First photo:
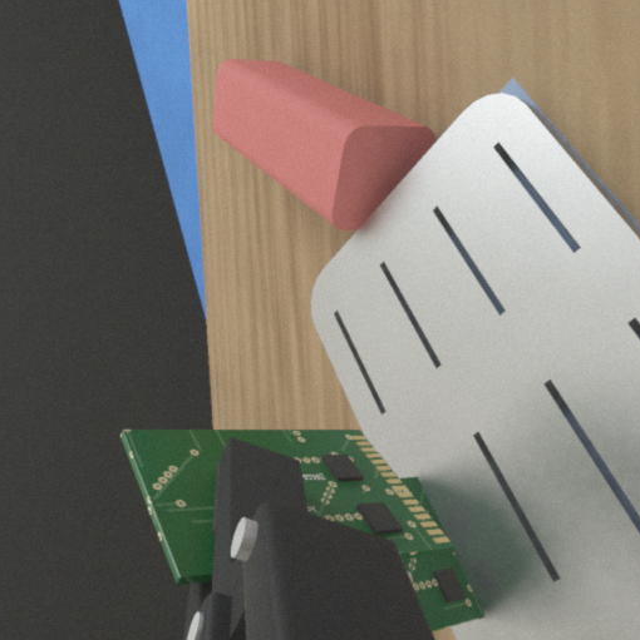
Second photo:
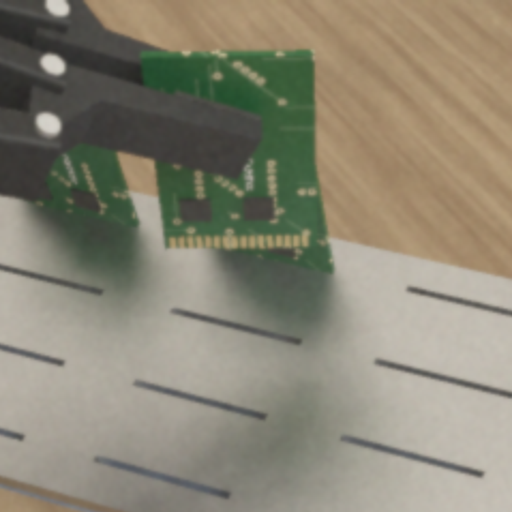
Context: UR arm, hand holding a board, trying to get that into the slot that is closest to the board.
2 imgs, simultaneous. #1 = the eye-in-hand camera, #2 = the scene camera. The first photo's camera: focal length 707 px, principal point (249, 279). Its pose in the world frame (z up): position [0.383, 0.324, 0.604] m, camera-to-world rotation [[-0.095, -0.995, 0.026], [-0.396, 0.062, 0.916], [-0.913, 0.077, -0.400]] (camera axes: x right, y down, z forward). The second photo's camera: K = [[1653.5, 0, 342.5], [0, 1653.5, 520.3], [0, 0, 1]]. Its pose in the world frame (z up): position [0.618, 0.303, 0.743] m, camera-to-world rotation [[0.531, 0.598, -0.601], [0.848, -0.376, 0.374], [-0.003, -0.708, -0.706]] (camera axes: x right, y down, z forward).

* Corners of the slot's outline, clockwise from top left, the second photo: (172, 306), (302, 339), (299, 345), (169, 313)
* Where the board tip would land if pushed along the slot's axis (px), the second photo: (262, 328)
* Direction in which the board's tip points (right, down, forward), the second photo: [0.00, 0.55, 0.83]
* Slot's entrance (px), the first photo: (513, 502)
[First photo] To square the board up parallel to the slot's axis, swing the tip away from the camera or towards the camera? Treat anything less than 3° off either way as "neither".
Away
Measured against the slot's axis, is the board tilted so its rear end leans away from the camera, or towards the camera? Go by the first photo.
Away
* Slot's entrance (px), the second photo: (235, 326)
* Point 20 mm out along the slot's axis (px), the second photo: (221, 275)
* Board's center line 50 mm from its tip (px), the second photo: (229, 75)
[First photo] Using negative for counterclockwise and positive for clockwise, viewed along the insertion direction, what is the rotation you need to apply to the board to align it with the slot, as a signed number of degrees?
+22°
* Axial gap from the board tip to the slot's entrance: 31.9 mm
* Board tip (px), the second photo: (241, 245)
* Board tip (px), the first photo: (402, 485)
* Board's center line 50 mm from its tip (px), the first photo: (178, 497)
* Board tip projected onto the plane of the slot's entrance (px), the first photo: (495, 476)
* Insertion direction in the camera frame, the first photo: [0.80, 0.11, 0.59]
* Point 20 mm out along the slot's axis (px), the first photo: (458, 509)
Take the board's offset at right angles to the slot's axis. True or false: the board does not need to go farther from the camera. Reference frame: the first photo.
True
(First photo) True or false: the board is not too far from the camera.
False
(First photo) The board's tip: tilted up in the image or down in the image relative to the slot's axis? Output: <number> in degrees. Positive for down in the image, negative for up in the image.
2
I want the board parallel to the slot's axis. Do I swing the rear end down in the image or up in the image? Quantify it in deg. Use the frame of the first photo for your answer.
Down, 2°
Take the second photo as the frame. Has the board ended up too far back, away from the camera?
No
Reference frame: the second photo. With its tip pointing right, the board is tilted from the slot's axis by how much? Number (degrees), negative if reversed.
-7
